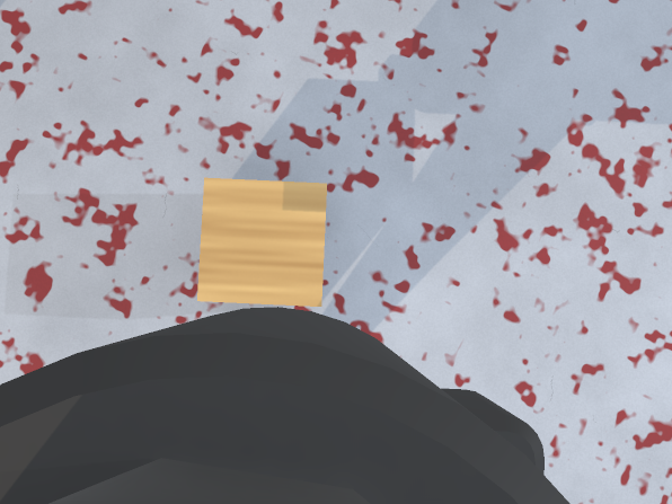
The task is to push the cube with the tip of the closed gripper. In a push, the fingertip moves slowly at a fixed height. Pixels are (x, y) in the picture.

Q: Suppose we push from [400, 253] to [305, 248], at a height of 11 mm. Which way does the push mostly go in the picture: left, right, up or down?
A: left

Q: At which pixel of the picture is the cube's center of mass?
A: [266, 245]

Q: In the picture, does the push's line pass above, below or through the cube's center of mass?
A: Through it

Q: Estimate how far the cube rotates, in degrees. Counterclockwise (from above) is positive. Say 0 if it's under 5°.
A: 0
